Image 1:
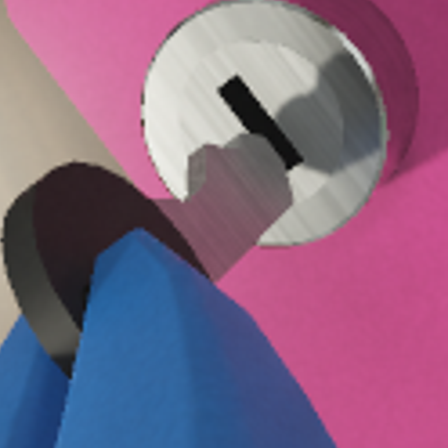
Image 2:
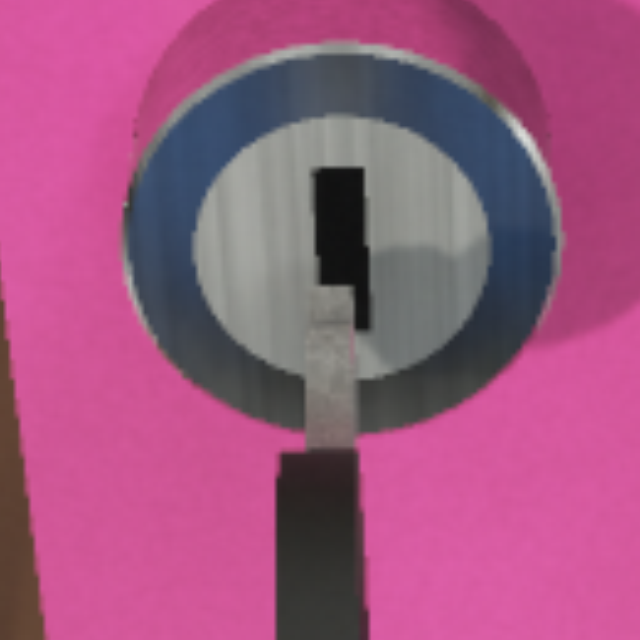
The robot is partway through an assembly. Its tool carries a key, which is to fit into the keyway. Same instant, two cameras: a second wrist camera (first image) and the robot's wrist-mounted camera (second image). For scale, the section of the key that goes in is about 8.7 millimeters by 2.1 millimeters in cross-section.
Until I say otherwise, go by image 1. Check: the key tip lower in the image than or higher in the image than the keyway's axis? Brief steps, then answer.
Tip at (264, 155), keyway at (259, 124)
Gap along the axis ≈ 1.8 mm
Pushed straight in, it lands at (271, 149)
Its miss has a component of 23.7 px down in the image
Scale that way ≈ 11.29 px/mm
Offset = 23.7 / 11.29 = 2.1 mm
So: lower
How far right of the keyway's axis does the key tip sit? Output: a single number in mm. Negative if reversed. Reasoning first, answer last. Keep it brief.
Tip at (264, 155), keyway at (259, 124)
Gap along the axis ≈ 1.8 mm
Pushed straight in, it lands at (271, 149)
Its miss has a component of 11.9 px right
Scale that way ≈ 11.29 px/mm
Offset = 11.9 / 11.29 = 1.1 mm
So: 1.1
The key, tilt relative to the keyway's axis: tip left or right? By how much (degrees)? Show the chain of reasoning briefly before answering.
Tip at (264, 155)
30 mm back along its center line: (133, 278)
If it were straight, that would be at (133, 278)
The difference has a component of 0.0 px right
At about 13.19 px/mm, that's 0.0 / 13.19 = 0.0 mm
Its back end leans asin(0.0 / 30) = 0° that way
So: 0 deg
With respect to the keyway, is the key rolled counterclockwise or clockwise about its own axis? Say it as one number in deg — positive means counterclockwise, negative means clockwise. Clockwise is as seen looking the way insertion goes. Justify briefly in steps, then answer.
Across its tip, its midline runs from (255, 143) to (274, 168)
Matched to the keyway, that would run from (255, 143) to (274, 168)
So it's rolled about 0°
So: 0
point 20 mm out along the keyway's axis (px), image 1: (177, 197)
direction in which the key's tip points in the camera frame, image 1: [0.36, -0.19, 0.91]
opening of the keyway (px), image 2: (342, 251)
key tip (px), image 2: (332, 309)
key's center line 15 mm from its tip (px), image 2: (331, 465)
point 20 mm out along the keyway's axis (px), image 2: (341, 458)
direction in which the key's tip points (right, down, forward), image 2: [-0.02, -0.53, 0.85]
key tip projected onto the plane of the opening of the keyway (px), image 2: (333, 292)
